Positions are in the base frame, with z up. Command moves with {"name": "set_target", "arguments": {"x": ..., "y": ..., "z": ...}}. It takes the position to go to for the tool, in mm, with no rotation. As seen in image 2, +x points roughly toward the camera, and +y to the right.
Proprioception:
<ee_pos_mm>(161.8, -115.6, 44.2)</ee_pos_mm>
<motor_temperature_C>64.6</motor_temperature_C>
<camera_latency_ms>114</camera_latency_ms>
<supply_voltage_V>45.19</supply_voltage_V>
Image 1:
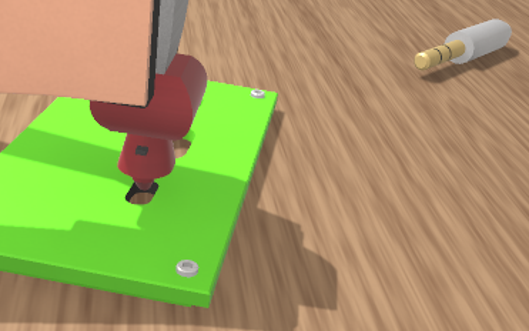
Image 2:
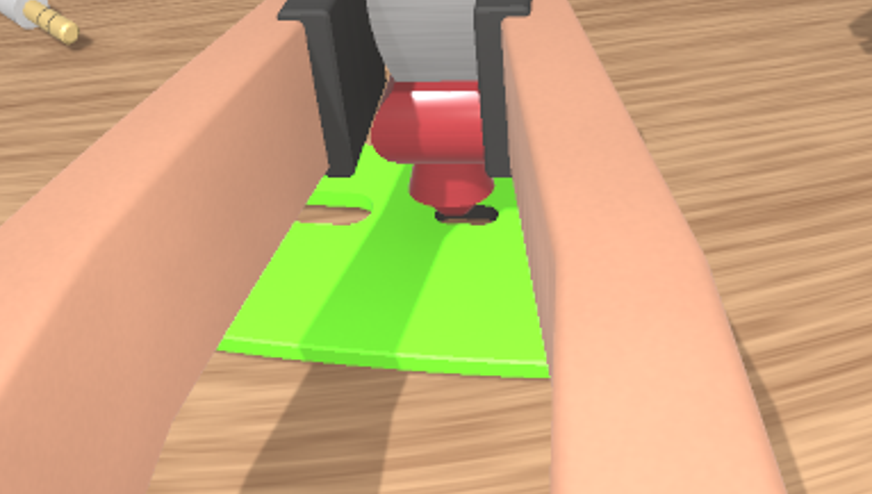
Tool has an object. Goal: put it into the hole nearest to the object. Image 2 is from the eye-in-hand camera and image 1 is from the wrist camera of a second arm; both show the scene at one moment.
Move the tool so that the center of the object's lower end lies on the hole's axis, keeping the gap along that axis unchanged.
{"name": "set_target", "arguments": {"x": 162.3, "y": -113.5, "z": 44.2}}
